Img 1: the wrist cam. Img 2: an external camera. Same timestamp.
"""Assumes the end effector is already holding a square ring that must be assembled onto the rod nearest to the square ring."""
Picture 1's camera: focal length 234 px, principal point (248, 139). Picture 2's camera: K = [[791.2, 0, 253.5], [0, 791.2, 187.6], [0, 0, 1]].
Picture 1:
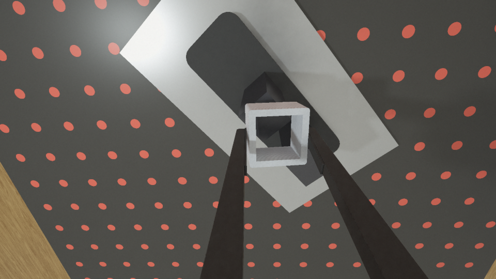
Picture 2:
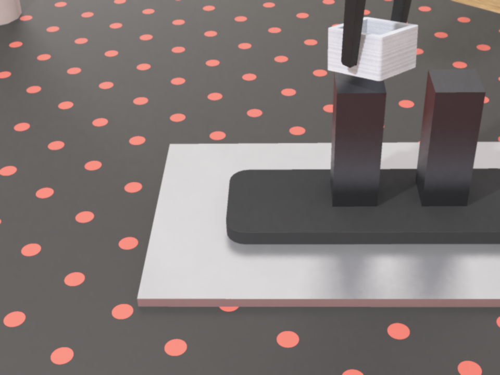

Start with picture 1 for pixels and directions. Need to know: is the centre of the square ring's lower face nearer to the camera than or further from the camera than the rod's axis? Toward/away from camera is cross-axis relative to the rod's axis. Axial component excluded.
further
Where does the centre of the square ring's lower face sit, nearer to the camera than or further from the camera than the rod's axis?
further
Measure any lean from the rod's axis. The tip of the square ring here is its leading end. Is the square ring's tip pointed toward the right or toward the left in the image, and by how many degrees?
Toward the left, 9°
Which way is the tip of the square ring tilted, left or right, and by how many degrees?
Left, 9 degrees
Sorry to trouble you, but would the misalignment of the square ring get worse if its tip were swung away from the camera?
Yes
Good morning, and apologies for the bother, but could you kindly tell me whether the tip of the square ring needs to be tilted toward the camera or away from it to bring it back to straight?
Toward
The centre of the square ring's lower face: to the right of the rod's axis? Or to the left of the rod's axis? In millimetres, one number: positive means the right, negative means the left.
3
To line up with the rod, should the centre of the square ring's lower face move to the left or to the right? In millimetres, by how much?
3 mm left
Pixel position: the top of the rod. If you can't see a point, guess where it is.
(264, 118)
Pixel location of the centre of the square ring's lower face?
(271, 128)
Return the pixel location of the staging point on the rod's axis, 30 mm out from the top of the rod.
(266, 140)
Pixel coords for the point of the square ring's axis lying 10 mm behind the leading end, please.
(275, 133)
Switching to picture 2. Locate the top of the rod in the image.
(359, 81)
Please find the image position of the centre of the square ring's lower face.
(371, 68)
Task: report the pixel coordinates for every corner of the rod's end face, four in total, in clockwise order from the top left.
(334, 70), (381, 70), (386, 92), (336, 93)
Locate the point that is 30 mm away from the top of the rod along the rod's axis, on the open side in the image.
(363, 22)
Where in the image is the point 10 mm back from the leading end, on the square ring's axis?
(372, 47)
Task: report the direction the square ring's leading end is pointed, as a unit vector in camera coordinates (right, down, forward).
[0.03, 0.91, 0.41]
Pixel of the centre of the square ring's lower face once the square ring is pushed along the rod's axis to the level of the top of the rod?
(370, 80)
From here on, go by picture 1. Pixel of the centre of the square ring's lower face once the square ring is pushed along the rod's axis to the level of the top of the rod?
(270, 124)
